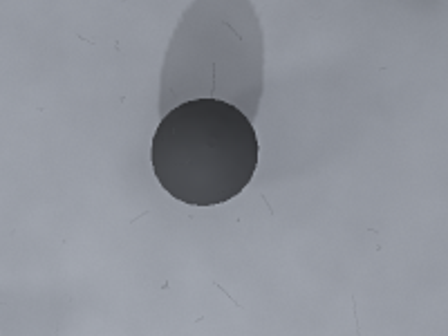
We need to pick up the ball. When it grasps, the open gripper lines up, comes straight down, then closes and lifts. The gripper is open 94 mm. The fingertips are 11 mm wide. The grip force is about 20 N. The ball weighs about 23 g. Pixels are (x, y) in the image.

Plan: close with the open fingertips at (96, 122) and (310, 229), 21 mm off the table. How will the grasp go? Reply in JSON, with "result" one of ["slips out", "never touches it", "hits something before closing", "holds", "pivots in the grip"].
{"result": "holds"}
